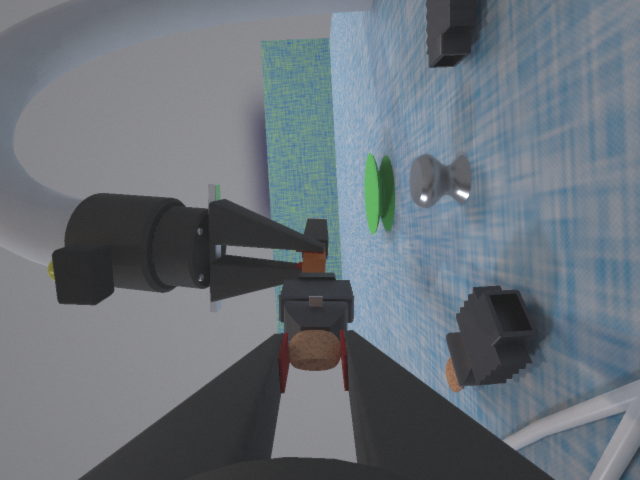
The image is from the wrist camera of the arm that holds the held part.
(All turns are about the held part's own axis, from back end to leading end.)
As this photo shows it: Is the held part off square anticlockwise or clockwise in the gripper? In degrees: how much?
clockwise, 3.1 degrees
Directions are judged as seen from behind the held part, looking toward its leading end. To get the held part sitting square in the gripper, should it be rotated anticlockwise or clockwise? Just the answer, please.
anticlockwise
